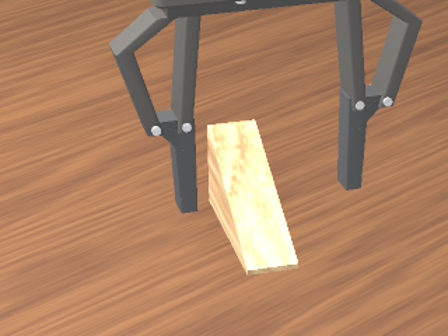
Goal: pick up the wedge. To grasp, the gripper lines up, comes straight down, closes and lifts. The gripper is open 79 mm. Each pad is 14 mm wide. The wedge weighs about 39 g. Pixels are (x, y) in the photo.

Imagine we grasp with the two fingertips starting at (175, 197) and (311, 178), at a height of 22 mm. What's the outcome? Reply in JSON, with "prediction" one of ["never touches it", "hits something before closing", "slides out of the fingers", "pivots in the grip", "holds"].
{"prediction": "holds"}
